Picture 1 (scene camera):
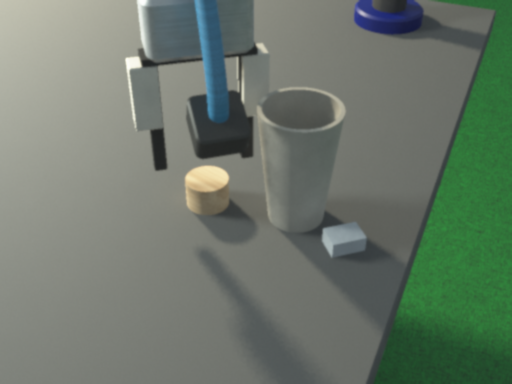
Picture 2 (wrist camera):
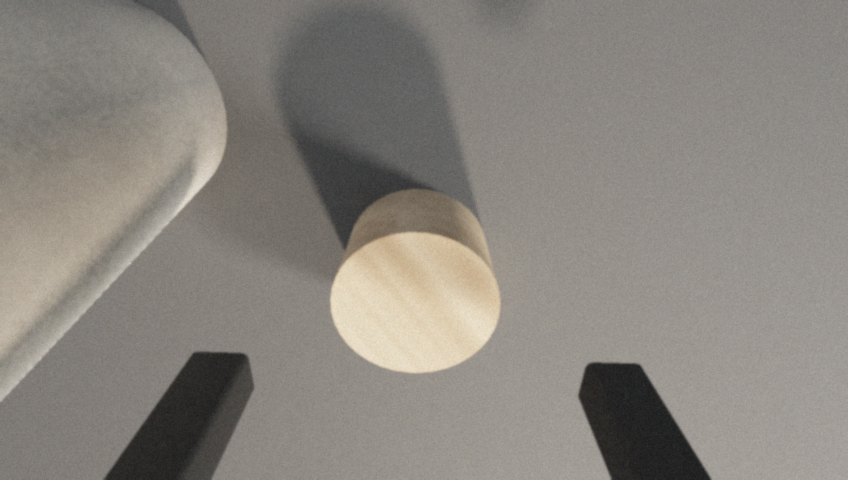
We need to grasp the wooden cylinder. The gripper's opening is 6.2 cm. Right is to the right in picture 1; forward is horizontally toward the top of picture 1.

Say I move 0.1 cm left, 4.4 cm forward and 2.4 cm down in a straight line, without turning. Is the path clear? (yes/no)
yes
